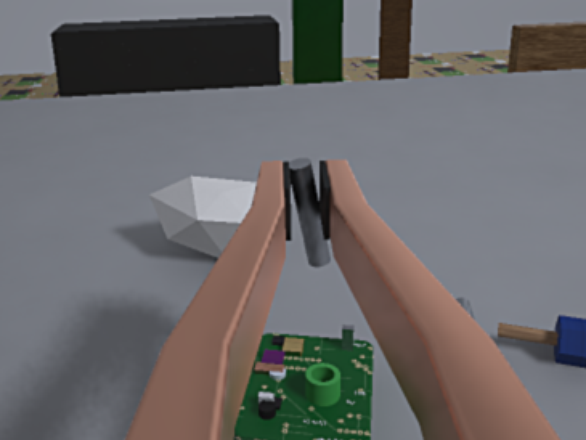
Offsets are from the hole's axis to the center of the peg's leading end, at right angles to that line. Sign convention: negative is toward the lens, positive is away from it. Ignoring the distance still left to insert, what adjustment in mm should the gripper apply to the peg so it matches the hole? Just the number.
-3.9
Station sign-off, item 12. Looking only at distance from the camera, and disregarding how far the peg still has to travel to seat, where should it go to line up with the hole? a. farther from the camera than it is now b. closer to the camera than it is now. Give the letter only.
b
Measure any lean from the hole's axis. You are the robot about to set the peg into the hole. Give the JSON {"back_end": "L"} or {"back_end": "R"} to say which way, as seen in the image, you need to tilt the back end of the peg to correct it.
{"back_end": "R"}
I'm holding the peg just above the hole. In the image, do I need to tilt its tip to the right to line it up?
No
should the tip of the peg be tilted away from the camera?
no
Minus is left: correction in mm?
1.1 mm
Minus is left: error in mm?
-1.1 mm
